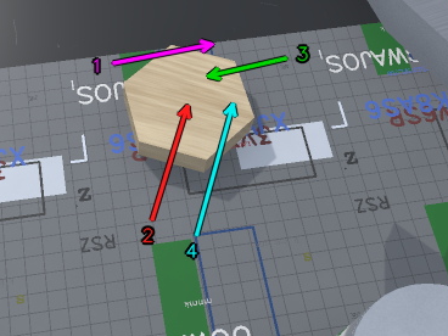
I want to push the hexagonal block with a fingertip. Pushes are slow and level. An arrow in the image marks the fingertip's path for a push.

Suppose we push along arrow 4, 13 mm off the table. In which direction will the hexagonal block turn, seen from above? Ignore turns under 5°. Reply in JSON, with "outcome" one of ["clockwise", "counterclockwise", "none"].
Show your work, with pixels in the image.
The push goes from (196, 234) to (232, 104).
In the image, it goes mostly up.
The center of mass is at (187, 107).
The push's line passes right of the center of mass.
Pushing up, right of the center of mass, turns it counterclockwise.
Answer: {"outcome": "counterclockwise"}
